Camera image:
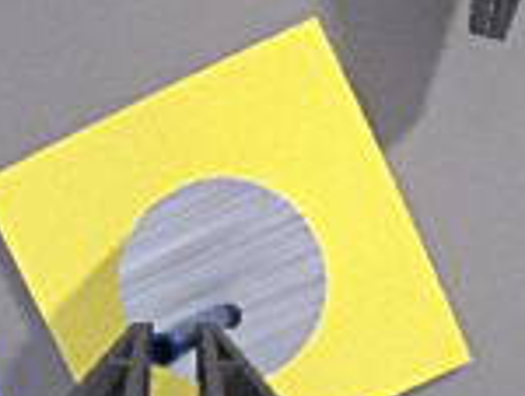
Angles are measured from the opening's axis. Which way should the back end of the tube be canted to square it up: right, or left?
It should be canted right.
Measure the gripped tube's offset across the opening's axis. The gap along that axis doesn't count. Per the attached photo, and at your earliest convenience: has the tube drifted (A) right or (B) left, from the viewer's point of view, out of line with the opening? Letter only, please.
B
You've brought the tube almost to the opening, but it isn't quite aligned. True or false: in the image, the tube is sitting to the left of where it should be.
True
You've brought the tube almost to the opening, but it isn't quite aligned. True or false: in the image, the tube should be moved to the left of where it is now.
False
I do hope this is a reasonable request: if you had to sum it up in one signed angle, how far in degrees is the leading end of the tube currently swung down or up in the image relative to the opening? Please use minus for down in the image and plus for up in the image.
-4.8°
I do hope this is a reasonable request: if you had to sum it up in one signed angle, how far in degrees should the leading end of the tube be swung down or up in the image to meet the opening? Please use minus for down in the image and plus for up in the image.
+4.8°
